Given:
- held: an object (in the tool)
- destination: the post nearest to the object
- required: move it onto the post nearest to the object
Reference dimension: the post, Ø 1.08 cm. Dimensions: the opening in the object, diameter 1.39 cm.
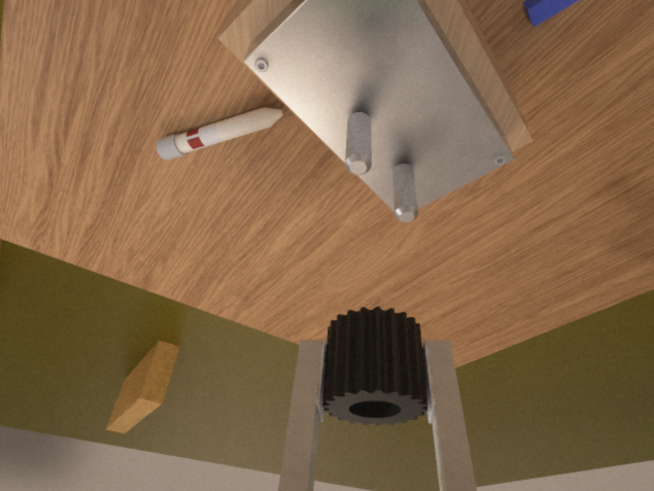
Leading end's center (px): x=374, y=330
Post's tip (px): x=358, y=167
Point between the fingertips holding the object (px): x=374, y=348
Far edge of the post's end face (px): x=358, y=174
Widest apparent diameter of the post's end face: 17 px
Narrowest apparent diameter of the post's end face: 13 px
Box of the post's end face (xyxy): [349, 160, 366, 174]
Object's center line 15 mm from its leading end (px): x=374, y=379
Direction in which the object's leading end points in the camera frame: [0.03, -0.78, 0.62]
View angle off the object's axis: 61°
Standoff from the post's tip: 0.0707 m
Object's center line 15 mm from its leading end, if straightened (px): x=374, y=379
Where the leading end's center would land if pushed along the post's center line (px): x=372, y=177
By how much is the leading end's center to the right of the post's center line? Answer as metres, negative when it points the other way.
0.0057
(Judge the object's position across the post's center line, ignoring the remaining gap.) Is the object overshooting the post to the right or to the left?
right
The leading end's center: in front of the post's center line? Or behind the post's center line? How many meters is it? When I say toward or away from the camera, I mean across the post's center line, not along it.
0.0050 m behind
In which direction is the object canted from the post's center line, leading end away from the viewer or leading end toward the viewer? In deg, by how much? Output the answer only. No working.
0°
